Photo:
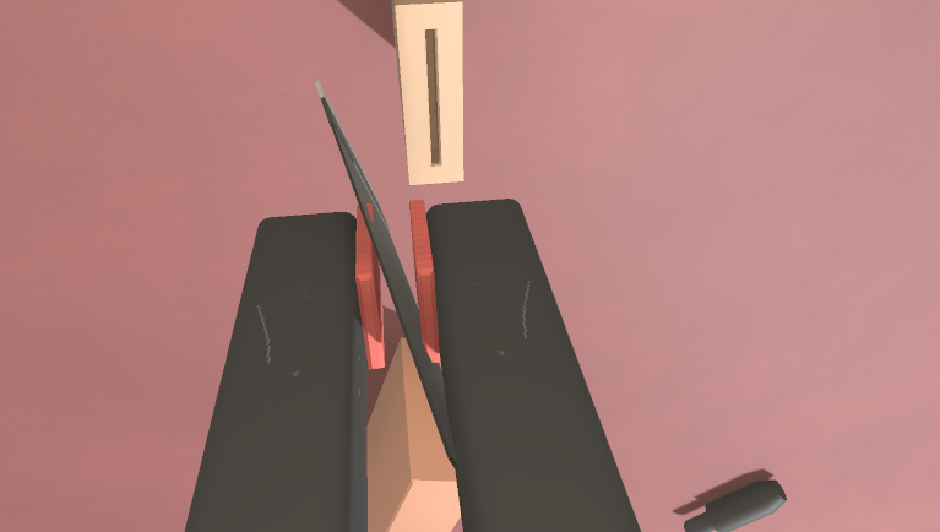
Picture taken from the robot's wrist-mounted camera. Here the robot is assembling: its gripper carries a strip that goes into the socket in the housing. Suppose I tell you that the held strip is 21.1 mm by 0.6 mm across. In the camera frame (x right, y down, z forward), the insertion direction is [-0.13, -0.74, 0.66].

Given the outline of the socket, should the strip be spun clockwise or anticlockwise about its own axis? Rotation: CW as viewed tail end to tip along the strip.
clockwise
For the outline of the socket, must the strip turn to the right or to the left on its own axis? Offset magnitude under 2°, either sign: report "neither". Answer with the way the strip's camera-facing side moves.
right
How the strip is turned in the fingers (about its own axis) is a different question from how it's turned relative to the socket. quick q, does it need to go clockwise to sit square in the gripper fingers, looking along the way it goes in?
yes
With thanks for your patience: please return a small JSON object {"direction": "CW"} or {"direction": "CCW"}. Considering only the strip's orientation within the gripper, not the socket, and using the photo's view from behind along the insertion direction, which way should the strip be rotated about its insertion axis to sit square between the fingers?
{"direction": "CW"}
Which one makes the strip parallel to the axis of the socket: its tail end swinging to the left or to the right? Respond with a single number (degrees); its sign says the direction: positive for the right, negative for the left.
-12
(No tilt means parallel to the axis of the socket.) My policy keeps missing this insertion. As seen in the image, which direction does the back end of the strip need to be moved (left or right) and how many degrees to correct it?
Left, 12 degrees
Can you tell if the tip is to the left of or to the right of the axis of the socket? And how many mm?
12.6 mm left
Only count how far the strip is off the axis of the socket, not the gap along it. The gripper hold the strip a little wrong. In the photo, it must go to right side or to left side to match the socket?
Right side
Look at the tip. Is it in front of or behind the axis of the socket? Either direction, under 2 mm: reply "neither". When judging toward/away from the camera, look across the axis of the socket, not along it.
behind
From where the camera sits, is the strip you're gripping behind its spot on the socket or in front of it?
Behind
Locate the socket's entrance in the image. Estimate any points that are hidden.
(433, 103)
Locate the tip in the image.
(346, 140)
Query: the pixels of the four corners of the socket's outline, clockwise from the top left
(425, 30), (434, 30), (439, 164), (431, 165)
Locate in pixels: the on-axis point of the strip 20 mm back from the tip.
(380, 232)
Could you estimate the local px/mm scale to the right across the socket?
7.1
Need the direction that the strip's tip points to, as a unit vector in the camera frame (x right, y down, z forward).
[-0.33, -0.71, 0.62]
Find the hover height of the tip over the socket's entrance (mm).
0.7
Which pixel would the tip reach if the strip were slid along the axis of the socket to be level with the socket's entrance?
(346, 137)
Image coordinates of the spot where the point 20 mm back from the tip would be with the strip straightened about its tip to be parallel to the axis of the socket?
(348, 237)
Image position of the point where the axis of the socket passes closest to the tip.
(433, 106)
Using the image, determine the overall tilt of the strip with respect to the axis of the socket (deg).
12
